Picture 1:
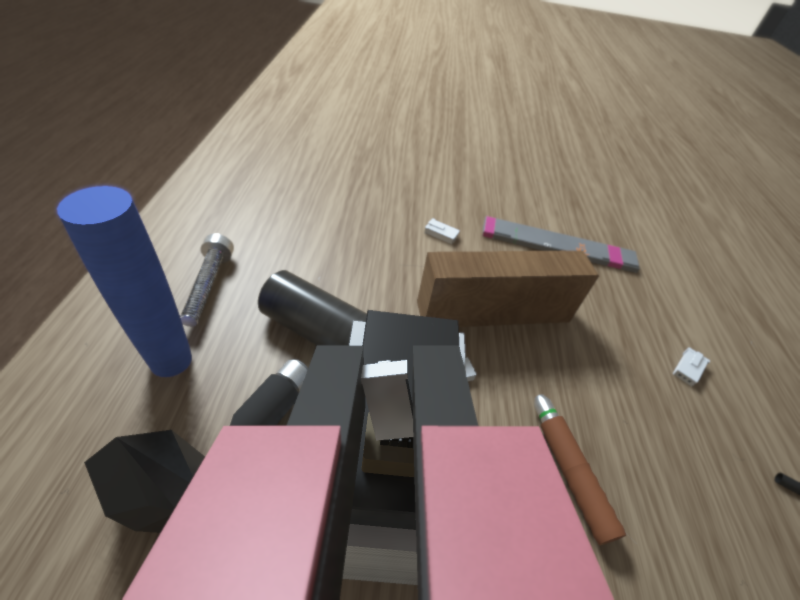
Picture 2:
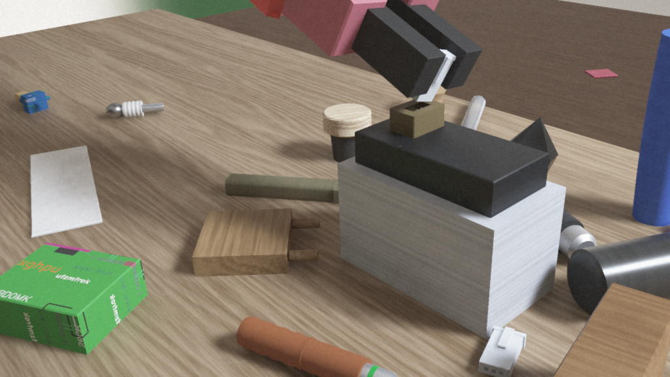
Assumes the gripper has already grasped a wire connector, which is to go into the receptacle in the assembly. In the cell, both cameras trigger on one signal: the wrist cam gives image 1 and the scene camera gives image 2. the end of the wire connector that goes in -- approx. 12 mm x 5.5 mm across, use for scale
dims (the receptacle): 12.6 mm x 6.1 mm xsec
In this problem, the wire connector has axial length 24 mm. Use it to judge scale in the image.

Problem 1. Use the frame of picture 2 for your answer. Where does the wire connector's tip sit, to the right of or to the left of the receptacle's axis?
right
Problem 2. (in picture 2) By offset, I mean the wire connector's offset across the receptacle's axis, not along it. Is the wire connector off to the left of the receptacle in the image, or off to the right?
It's off to the right.
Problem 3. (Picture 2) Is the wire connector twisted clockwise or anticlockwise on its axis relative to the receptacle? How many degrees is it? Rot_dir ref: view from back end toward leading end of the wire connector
anticlockwise, 2 deg
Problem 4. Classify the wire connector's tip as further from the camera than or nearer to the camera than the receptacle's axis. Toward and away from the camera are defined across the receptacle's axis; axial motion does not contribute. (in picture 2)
further
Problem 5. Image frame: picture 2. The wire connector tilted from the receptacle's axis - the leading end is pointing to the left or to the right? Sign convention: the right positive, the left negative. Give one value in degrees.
-26
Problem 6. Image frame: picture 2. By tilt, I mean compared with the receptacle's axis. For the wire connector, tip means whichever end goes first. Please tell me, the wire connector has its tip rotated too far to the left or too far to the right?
Too far to the left.
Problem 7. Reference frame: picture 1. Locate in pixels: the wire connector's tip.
(396, 432)
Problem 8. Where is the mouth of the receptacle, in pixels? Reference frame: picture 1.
(401, 437)
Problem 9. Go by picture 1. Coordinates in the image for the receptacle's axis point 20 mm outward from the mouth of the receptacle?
(409, 405)
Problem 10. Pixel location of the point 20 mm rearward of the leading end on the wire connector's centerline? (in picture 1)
(385, 379)
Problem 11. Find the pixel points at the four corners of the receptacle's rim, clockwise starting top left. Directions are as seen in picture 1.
(381, 426), (421, 430), (421, 449), (379, 444)
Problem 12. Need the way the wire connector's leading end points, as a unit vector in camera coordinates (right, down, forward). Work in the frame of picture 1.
[0.15, 0.88, 0.44]
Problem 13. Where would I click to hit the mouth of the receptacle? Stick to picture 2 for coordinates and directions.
(417, 106)
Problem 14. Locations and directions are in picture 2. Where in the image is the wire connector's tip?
(419, 98)
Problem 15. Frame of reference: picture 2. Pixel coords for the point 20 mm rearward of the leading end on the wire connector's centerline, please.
(440, 60)
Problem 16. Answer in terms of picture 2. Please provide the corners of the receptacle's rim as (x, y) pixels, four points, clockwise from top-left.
(403, 108), (421, 101), (431, 104), (413, 111)
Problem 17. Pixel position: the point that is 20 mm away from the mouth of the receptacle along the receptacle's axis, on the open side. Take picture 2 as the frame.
(418, 64)
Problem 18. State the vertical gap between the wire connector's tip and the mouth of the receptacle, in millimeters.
3.3 mm
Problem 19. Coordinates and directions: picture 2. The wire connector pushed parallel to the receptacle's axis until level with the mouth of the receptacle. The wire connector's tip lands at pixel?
(419, 105)
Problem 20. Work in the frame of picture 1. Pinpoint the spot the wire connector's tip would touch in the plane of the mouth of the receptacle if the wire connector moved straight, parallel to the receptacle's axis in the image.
(395, 437)
